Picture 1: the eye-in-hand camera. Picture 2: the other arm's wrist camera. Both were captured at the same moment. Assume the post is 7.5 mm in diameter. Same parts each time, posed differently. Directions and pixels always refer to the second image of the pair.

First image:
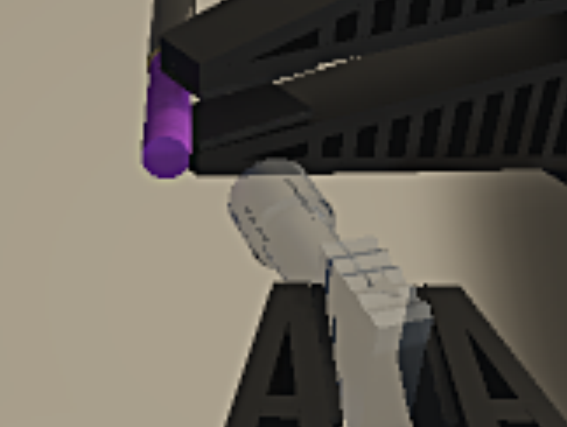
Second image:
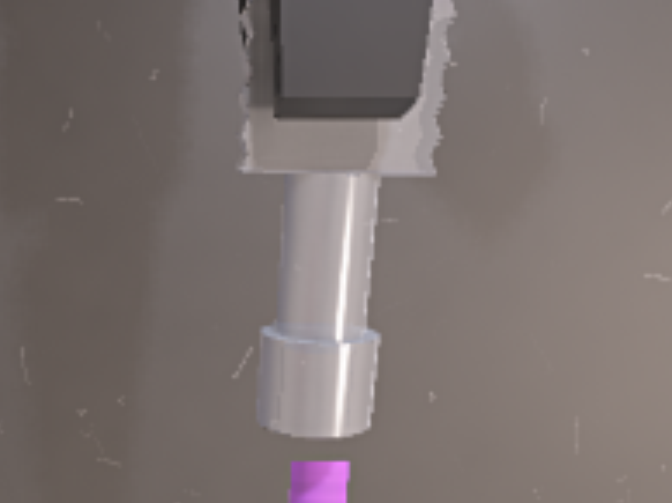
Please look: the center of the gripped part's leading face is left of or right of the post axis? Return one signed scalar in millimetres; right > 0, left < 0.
-1.0
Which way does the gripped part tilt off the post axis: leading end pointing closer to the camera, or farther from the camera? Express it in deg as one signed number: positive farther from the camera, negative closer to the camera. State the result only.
17.6
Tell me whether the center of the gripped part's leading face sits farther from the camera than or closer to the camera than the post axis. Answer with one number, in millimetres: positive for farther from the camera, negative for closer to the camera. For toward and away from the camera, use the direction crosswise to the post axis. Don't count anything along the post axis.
-16.2

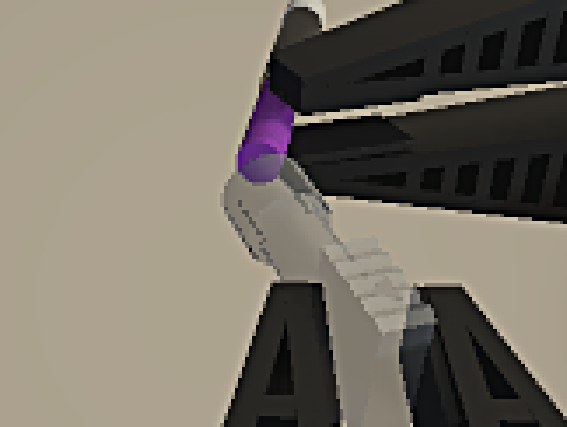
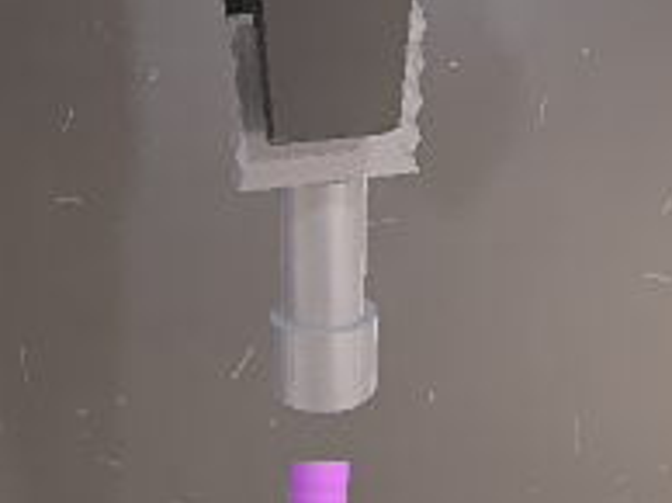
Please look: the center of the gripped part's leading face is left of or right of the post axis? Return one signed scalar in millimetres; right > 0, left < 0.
0.2
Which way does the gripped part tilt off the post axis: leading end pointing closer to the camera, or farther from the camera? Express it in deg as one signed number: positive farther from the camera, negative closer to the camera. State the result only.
30.7
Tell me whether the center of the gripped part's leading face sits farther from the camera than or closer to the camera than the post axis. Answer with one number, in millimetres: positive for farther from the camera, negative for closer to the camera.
-1.8

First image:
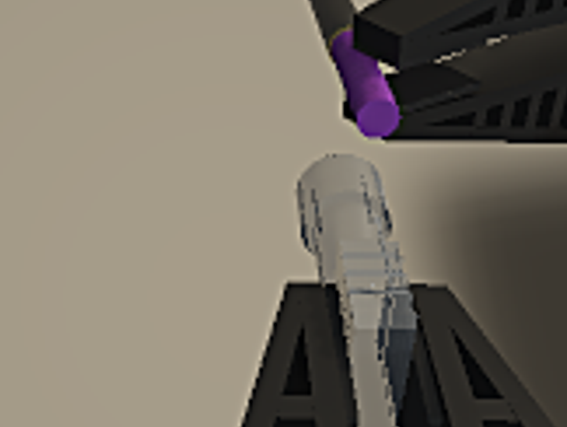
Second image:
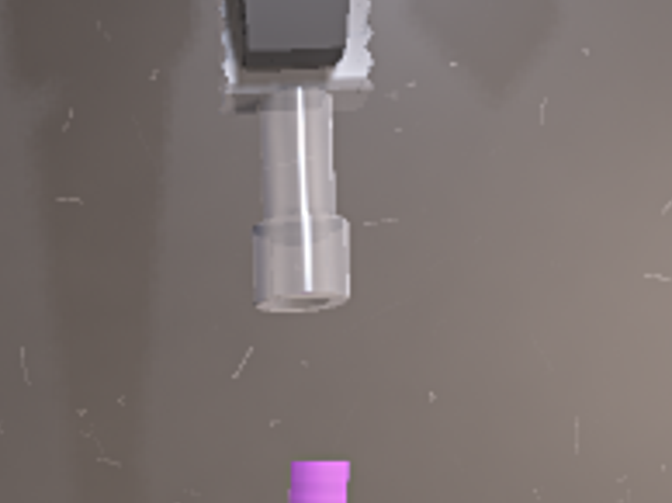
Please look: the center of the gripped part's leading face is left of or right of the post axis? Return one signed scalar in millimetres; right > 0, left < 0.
-3.0
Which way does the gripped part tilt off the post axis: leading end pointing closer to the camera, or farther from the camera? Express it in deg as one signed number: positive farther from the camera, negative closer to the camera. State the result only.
-1.8
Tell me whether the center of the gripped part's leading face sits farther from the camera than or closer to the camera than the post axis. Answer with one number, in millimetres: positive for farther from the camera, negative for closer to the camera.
9.6

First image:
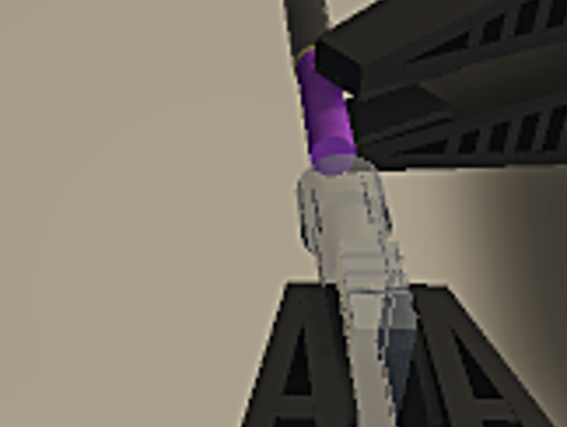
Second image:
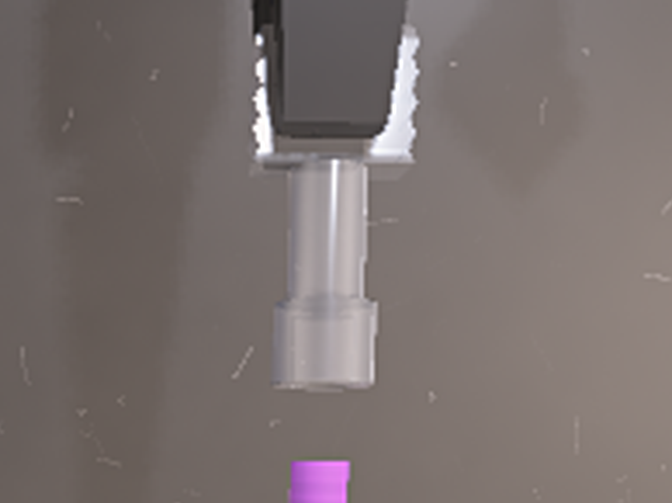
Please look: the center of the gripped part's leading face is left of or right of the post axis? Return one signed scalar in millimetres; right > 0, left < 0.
0.0
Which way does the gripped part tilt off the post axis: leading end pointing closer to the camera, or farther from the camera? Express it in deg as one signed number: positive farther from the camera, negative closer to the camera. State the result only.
0.0
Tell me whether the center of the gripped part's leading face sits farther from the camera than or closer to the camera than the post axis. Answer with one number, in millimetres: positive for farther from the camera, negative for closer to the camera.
0.0

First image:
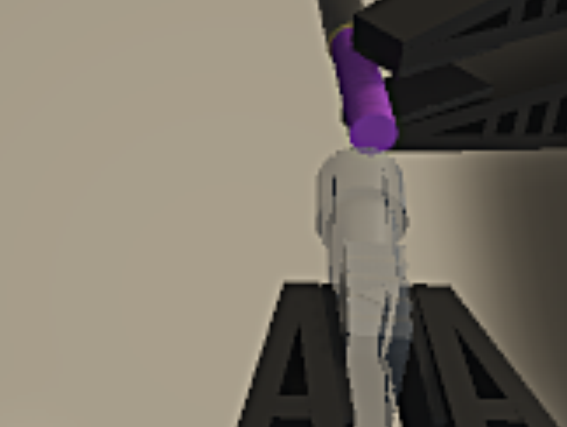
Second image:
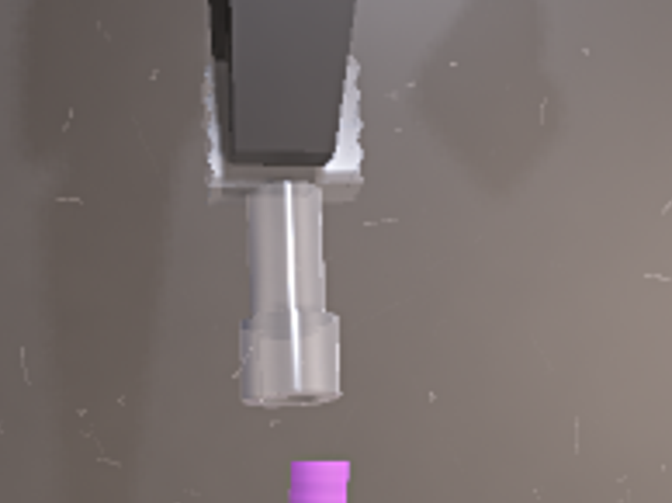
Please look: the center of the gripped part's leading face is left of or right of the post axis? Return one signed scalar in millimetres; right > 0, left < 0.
-4.0
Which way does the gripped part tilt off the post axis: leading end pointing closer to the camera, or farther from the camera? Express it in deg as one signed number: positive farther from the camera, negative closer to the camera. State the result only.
-4.2
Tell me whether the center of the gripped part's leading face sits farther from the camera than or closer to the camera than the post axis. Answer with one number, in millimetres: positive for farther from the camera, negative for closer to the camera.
2.1

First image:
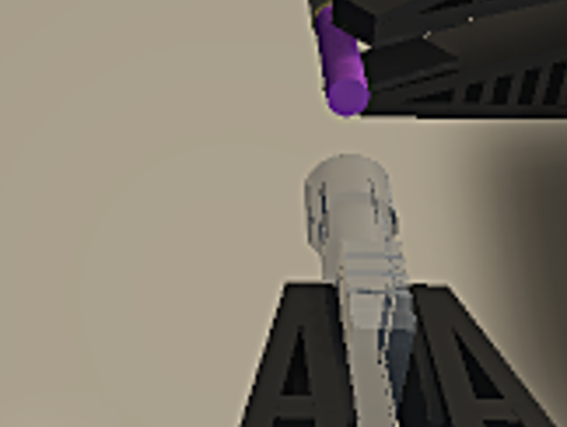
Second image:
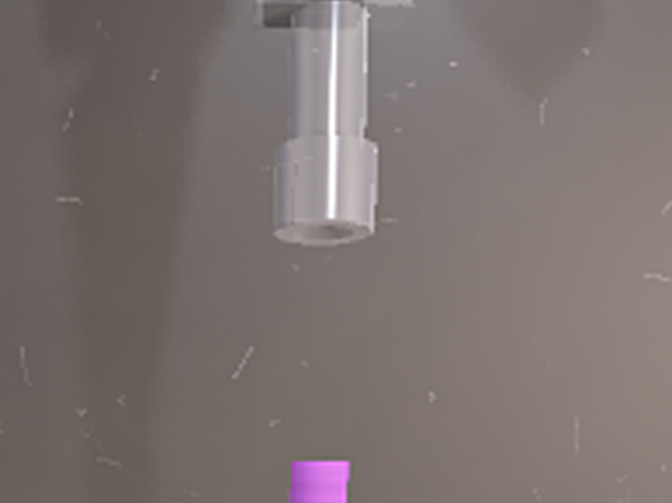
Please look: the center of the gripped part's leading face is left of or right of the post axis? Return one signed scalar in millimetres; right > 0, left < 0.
-0.5
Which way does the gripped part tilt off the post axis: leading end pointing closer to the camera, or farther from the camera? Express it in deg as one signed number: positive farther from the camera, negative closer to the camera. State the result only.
-1.0
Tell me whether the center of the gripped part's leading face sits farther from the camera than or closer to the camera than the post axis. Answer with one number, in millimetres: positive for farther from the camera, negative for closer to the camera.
2.9
